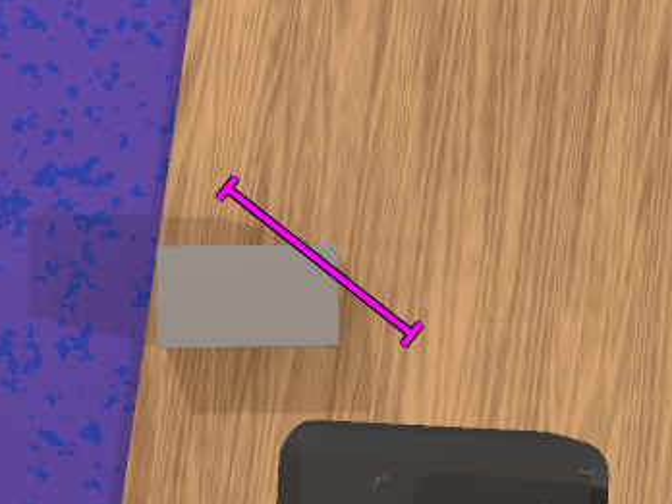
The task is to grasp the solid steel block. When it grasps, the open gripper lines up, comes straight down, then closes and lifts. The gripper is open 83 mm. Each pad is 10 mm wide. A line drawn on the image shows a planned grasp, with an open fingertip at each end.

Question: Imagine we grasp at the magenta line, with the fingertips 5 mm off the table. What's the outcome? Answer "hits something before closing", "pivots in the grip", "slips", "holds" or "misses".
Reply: slips
